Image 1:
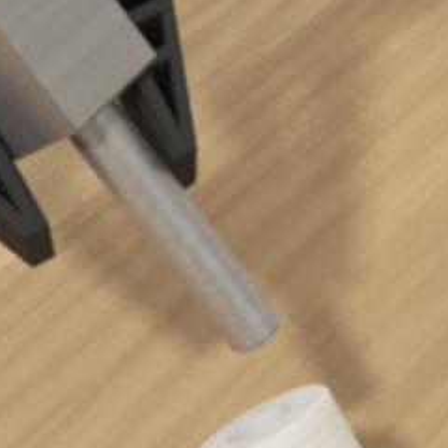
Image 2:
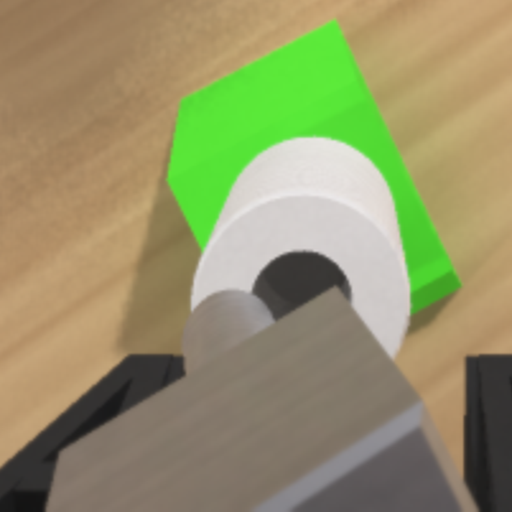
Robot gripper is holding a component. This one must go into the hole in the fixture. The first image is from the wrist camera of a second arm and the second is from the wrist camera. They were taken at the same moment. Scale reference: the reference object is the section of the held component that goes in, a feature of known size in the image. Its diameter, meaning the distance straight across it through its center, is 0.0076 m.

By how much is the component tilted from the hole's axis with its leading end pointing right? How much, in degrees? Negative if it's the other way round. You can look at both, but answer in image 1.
8
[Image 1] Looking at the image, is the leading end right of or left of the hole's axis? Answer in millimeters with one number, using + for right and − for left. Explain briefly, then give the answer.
Leading end at (260, 338), hole at (259, 423)
Gap along the axis ≈ 9.6 mm
Pushed straight in, it lands at (296, 401)
Its miss has a component of 43.2 px right
Scale that way ≈ 7.71 px/mm
Offset = 43.2 / 7.71 = 5.6 mm
Final answer: 5.6
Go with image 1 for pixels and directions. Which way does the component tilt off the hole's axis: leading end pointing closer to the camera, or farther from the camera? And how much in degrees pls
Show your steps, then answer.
If it were straight, the component would be seen about 79° from end-on
It's seen about 73° from end-on
Its back end leans 79 - 73 = 6° closer to the camera, so its leading end points farther from the camera
Final answer: Farther, 6 degrees
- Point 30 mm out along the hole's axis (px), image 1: (144, 223)
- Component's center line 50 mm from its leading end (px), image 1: (19, 24)
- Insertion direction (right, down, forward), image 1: [0.49, 0.85, 0.19]
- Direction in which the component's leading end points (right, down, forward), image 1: [0.58, 0.76, 0.29]
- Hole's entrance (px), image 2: (301, 303)
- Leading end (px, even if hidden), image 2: (228, 335)
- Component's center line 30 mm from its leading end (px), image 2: (259, 458)
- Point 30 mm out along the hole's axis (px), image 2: (285, 445)
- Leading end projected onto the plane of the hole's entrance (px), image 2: (239, 300)
